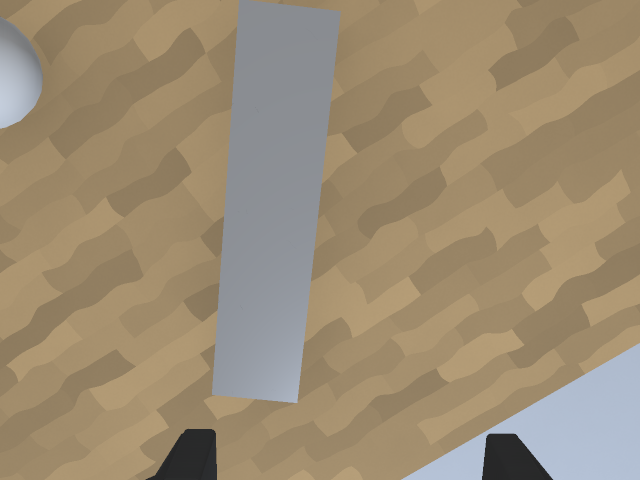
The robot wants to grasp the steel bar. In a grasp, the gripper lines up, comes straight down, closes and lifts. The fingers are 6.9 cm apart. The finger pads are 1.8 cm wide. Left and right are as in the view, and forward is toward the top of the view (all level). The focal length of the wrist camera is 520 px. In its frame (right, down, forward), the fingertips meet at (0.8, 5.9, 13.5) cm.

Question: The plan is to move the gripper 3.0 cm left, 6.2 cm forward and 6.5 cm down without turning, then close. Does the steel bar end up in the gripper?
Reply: Yes.

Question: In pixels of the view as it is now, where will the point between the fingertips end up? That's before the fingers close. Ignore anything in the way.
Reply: (257, 193)

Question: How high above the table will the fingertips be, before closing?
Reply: 0.7 cm

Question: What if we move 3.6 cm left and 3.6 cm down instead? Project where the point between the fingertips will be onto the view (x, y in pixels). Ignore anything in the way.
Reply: (234, 393)
